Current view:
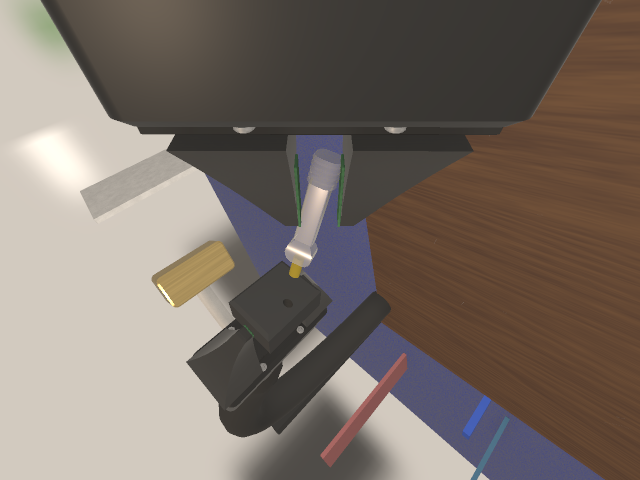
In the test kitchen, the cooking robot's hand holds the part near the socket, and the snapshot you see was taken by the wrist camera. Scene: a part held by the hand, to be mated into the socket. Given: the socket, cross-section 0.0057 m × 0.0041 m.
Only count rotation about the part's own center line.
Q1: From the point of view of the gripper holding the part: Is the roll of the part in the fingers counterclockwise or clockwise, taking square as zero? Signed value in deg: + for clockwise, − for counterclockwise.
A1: 20
